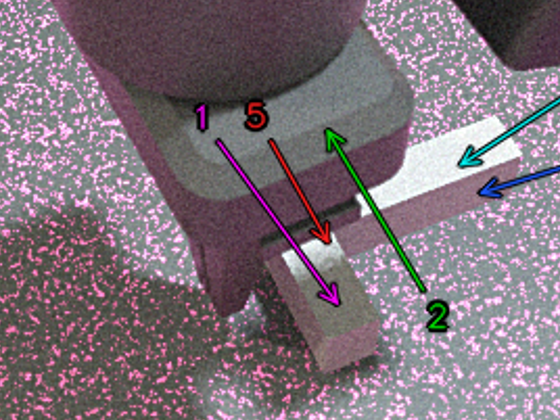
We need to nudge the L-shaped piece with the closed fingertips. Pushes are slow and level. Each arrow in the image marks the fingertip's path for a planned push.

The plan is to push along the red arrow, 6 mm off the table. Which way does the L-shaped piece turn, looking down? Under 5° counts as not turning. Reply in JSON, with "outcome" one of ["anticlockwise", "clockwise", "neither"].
{"outcome": "anticlockwise"}
